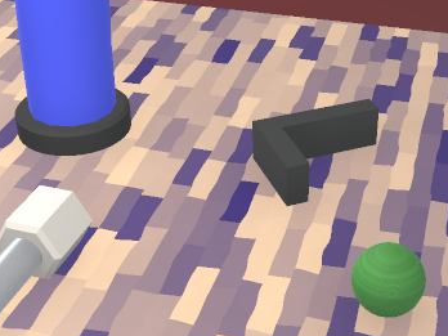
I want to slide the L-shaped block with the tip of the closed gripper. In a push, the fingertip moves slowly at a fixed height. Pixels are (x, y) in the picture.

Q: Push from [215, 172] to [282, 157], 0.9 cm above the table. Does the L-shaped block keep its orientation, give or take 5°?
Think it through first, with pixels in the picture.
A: In the picture, it goes mostly right.
The center of mass is at [305, 144]. Projected to the push's height, it's at [305, 151].
The push's line passes through the center of mass.
Pushing right, through the center of mass, slides it with almost no turn.
Answer: Yes.
